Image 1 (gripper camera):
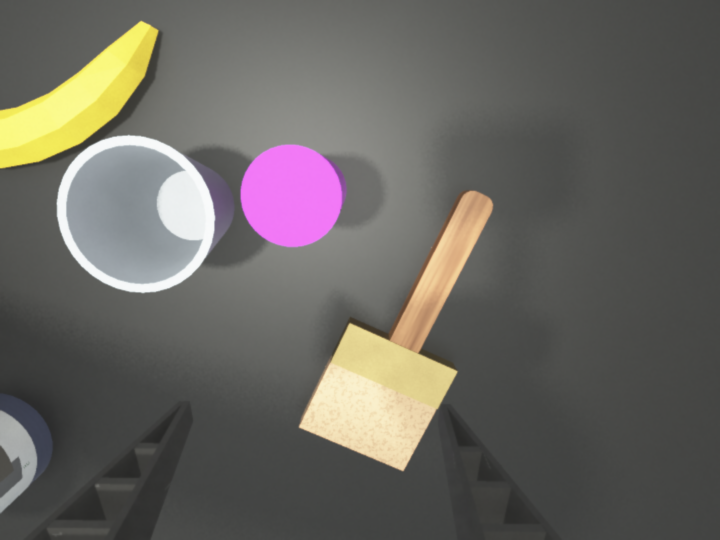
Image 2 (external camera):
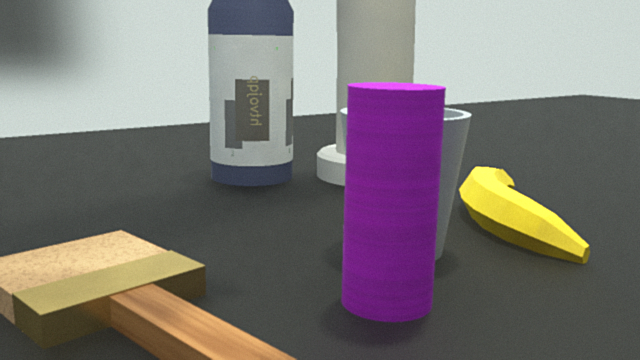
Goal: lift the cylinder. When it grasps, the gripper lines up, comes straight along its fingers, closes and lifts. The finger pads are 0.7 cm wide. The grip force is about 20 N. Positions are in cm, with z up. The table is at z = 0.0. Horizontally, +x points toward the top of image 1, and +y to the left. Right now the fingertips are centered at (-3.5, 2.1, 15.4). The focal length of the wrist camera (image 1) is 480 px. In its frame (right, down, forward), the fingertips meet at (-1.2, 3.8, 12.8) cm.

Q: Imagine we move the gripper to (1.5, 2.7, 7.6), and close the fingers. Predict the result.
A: It's held firmly, and lifts cleanly.
